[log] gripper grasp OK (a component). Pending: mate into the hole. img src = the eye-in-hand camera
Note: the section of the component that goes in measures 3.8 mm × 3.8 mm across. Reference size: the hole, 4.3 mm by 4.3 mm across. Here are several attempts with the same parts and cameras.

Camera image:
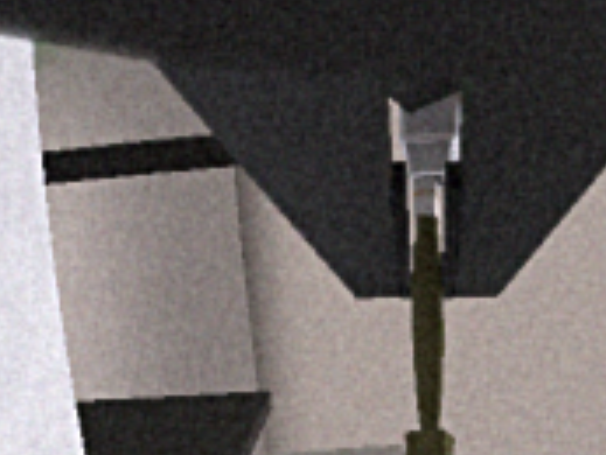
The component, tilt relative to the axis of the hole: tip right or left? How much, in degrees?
0 degrees
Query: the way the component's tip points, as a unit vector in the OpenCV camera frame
[-0.03, -0.92, 0.39]

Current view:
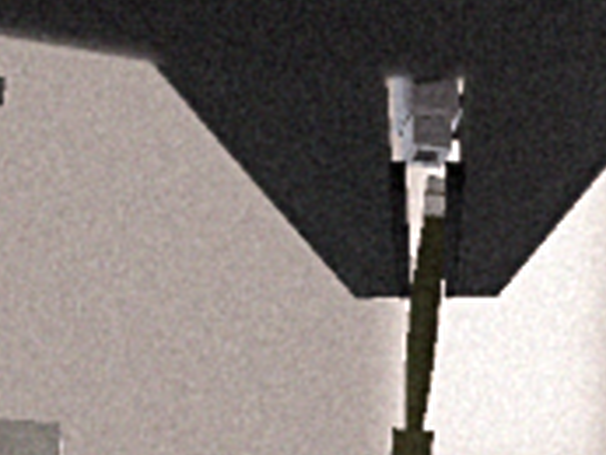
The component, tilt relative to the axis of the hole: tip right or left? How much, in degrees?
Right, 6 degrees
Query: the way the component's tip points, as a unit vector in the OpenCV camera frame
[0.07, -0.92, 0.40]

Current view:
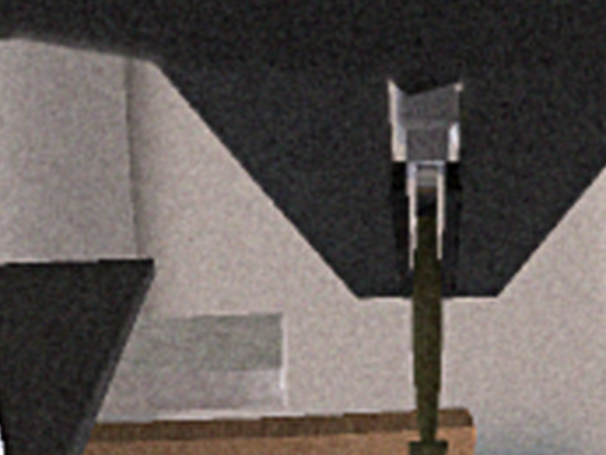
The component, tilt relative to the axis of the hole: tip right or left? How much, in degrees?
0 degrees
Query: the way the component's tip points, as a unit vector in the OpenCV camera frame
[-0.01, -1.00, 0.07]
